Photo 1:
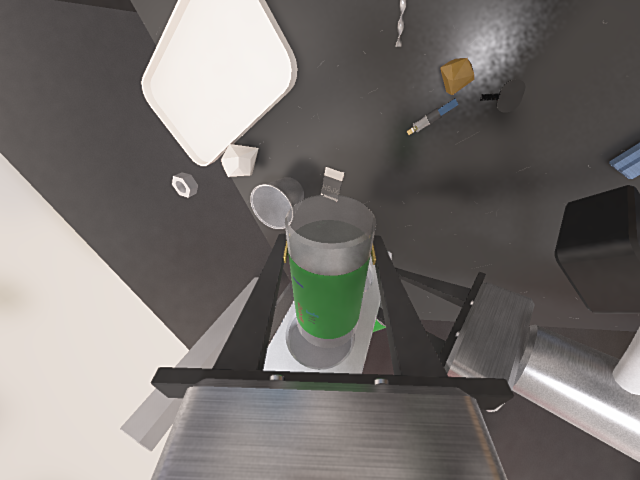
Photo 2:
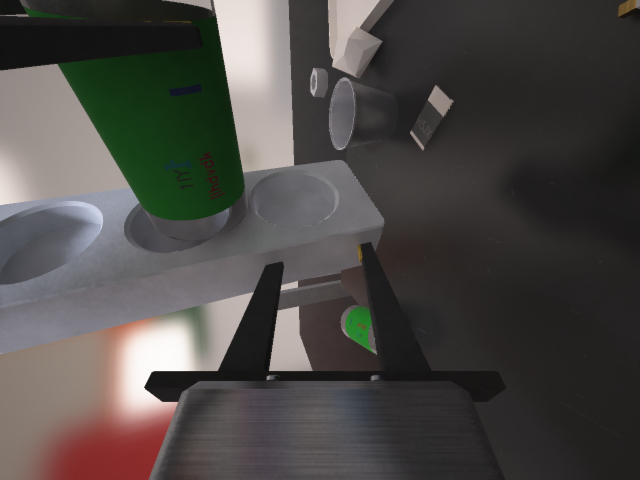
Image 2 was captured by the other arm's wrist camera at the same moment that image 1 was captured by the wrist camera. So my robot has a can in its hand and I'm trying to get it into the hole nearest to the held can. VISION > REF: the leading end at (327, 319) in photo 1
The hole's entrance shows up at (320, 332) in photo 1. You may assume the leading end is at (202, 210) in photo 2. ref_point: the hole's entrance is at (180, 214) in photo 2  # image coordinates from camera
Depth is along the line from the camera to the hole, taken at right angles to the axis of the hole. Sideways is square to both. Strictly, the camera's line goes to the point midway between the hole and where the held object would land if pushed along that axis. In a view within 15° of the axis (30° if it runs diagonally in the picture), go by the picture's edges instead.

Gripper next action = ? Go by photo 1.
Tilt the can's rear end 3 degrees toward the camera, pivoting on its leading end. Move the can 5.6 mm left and 10.9 mm toward the camera. Then guide it straight in.
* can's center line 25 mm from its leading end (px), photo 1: (327, 301)
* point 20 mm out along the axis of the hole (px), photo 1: (320, 320)
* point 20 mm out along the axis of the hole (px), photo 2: (165, 184)
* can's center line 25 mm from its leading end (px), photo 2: (189, 171)
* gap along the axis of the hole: 1.3 mm
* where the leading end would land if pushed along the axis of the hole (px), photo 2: (203, 211)
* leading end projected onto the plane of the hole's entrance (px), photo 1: (327, 320)
